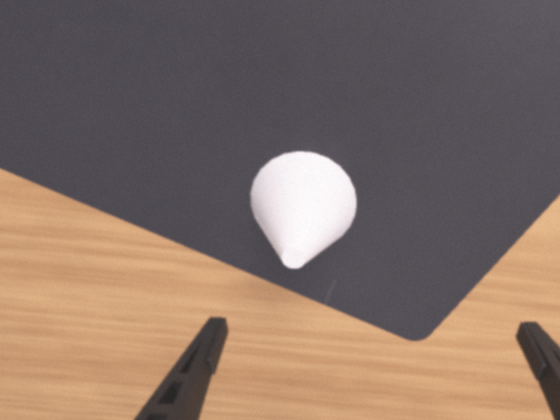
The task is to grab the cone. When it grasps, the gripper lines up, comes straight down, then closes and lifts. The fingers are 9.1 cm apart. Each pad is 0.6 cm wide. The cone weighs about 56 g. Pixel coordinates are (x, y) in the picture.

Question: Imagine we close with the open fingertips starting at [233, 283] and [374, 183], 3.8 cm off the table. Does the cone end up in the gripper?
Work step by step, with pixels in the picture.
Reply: Way in: clear.
The fingers overlap it by 1.9 cm from their tips.
Width at the pads: 2.5 cm
Once gripped, the pads press on it about 25° from head-on.
Weight: about 56 g
Center of mass: [300, 218], 0.0 cm horizontally from the middle of where it's gripped
The pads can hold that.
Answer: Yes.
